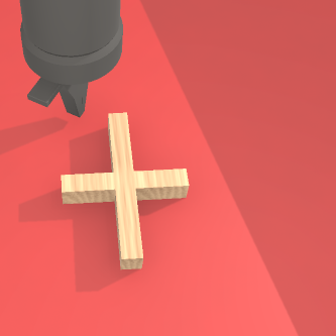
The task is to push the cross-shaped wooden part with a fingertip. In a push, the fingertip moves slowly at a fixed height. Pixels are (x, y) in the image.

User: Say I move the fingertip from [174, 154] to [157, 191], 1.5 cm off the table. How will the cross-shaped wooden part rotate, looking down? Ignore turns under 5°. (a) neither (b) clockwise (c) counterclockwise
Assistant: b
